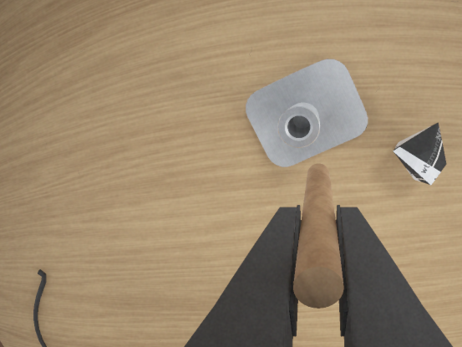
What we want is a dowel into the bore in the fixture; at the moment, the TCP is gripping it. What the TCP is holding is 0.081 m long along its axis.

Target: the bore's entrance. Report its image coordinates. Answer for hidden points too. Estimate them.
(298, 127)

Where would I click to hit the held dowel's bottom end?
(318, 174)

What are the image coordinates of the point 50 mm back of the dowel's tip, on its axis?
(318, 221)

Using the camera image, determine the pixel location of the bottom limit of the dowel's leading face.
(318, 184)

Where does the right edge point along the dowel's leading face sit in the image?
(329, 174)

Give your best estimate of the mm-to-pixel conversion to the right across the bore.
2.3

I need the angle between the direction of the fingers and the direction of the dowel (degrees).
18 deg

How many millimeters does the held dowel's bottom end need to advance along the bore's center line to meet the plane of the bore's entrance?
Unclear from nearly end-on: roughly 9 to 24 mm. A side view would help.

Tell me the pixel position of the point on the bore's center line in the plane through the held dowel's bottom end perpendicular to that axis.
(297, 130)

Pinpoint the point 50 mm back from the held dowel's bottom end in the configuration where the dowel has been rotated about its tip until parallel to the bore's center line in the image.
(319, 221)

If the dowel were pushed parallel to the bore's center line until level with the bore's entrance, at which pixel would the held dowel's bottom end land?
(318, 167)

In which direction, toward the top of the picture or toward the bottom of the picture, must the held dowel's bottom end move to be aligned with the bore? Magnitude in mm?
up, 18.2 mm

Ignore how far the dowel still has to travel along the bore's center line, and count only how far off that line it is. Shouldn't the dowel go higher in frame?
Yes
